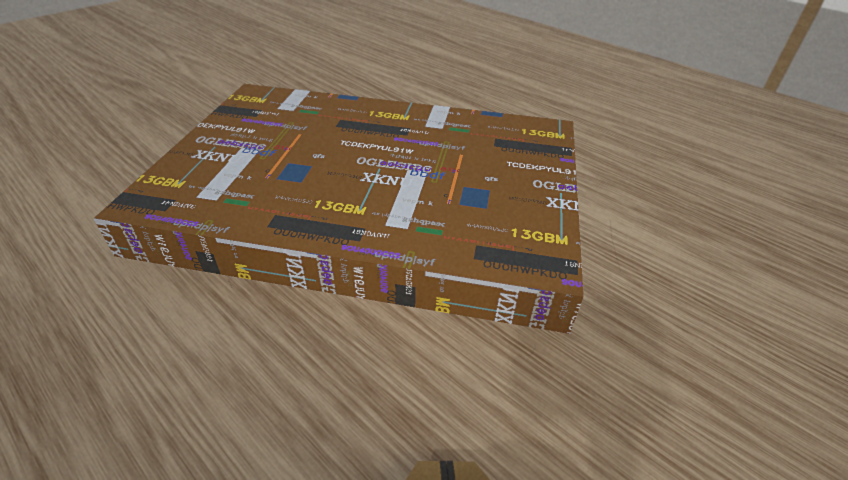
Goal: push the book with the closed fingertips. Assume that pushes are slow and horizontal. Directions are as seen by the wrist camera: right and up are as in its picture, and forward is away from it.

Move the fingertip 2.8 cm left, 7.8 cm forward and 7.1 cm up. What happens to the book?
It slides along with almost no turn.
